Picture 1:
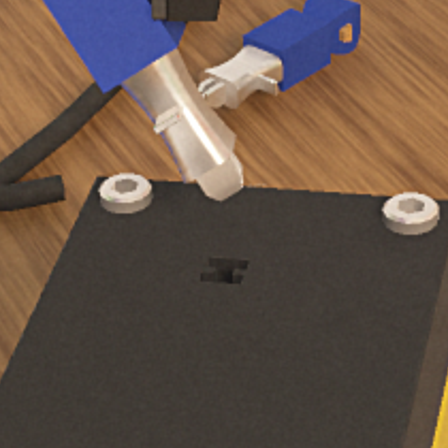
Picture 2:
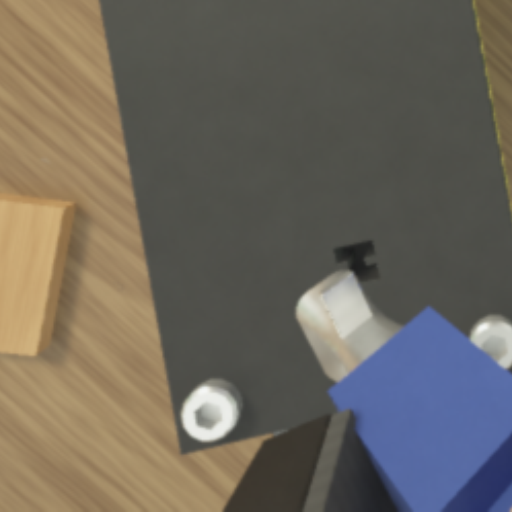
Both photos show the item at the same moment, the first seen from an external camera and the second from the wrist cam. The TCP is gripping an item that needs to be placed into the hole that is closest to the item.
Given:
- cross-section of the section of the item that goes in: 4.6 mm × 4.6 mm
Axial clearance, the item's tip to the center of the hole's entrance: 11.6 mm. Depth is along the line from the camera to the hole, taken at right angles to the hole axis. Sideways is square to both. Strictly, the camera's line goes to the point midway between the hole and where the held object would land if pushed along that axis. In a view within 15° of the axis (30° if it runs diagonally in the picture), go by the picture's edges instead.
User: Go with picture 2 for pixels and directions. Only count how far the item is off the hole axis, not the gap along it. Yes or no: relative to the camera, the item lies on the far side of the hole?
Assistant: Yes

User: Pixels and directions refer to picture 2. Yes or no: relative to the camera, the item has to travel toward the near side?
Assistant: Yes
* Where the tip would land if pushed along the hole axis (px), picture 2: (346, 265)
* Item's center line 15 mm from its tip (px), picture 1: (164, 88)

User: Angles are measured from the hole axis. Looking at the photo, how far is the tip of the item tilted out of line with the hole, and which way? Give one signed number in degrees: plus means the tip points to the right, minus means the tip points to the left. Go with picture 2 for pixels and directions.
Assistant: -32°

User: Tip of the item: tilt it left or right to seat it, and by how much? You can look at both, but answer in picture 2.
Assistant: Right by 32°
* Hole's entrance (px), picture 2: (356, 263)
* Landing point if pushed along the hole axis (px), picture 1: (235, 271)
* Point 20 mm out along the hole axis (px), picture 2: (317, 341)
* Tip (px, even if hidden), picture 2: (324, 305)
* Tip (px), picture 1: (231, 191)
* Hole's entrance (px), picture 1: (224, 270)
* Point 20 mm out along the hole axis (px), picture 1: (217, 130)

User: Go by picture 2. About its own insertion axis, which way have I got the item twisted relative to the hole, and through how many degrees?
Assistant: Counterclockwise, through 13 degrees.

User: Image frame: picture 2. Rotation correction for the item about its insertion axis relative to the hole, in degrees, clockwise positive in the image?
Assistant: +13
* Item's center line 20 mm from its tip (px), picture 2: (409, 400)

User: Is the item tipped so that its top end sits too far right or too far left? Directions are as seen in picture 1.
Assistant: left

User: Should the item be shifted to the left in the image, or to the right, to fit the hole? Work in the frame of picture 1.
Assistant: It should be shifted to the left.

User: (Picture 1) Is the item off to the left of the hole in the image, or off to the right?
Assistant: It's off to the right.
